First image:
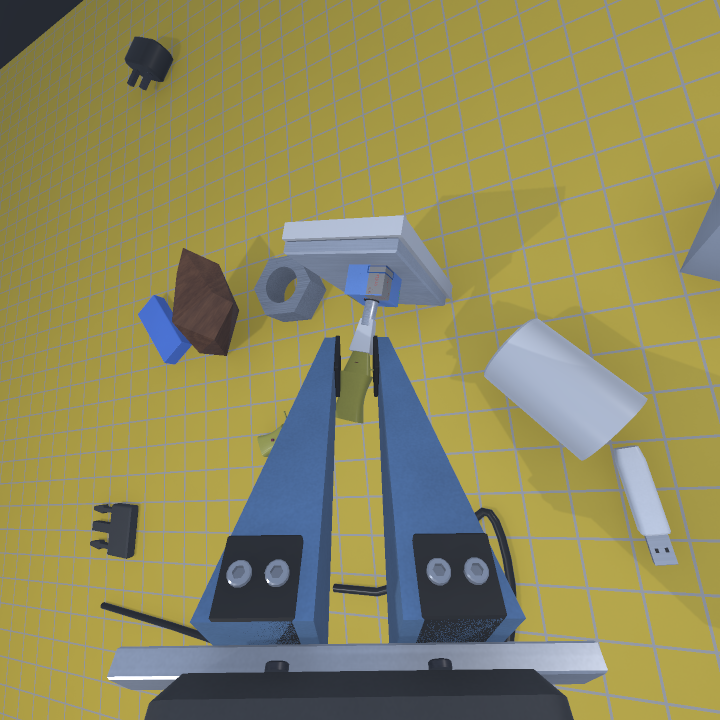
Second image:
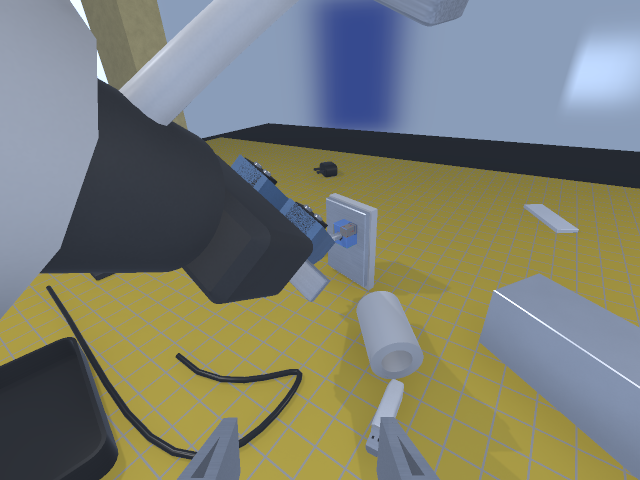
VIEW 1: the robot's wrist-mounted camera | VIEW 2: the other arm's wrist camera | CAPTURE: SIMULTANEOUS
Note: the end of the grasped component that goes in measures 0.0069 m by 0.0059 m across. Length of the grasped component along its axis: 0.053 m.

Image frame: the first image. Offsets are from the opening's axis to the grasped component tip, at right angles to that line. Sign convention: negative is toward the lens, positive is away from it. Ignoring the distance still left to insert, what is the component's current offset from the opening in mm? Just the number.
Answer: -2.1
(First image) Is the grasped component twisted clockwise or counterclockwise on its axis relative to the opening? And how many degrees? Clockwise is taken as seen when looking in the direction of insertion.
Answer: Unclear from this view: probably between 11° clockwise and 20° counterclockwise. I'd look again from closer, or from another side.
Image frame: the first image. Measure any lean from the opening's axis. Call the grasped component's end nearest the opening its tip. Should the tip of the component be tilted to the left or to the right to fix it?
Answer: The tip should be tilted to the left.
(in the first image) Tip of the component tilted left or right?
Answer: Right
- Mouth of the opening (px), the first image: (371, 300)
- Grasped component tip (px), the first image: (372, 301)
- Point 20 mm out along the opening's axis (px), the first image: (364, 344)
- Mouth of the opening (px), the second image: (339, 235)
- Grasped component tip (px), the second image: (339, 235)
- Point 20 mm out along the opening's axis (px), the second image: (323, 243)
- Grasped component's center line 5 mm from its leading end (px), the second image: (335, 236)
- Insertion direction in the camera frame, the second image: [0.77, -0.34, 0.54]
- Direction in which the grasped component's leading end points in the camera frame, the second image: [0.80, -0.29, 0.53]
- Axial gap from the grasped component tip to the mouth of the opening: 1.0 mm
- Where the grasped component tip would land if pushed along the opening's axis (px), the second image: (340, 234)
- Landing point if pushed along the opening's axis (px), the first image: (372, 299)
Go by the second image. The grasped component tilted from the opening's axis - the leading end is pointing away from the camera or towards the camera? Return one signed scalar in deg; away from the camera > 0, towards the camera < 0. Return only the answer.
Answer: -1
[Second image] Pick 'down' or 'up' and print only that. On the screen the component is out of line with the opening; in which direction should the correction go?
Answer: down
